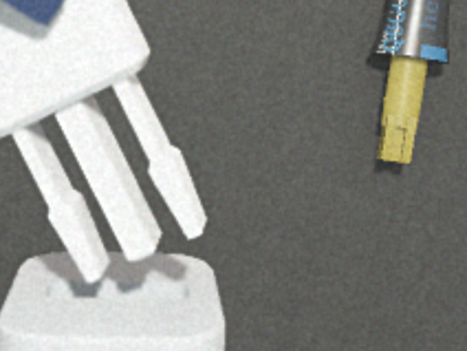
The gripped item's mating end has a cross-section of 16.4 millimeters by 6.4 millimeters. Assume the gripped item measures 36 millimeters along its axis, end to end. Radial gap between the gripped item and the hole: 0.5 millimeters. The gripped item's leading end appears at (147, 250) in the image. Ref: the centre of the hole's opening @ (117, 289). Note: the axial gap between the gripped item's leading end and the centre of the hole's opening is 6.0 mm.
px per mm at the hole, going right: 8.2
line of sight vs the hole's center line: 74 deg
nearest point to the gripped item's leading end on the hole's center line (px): (118, 241)
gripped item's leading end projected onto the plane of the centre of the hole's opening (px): (146, 299)
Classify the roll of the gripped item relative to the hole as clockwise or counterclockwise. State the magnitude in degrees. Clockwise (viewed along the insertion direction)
clockwise, 10 deg
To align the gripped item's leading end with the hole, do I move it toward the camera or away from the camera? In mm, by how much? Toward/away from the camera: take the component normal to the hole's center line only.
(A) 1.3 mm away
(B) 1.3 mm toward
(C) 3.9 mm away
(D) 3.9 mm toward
C
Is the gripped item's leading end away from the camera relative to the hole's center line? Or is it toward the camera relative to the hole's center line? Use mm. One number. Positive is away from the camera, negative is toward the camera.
-3.9
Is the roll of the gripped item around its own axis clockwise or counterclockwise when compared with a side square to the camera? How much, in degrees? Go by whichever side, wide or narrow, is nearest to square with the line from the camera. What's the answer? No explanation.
clockwise, 16 deg
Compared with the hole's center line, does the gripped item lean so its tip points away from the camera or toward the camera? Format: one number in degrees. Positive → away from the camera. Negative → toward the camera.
-1
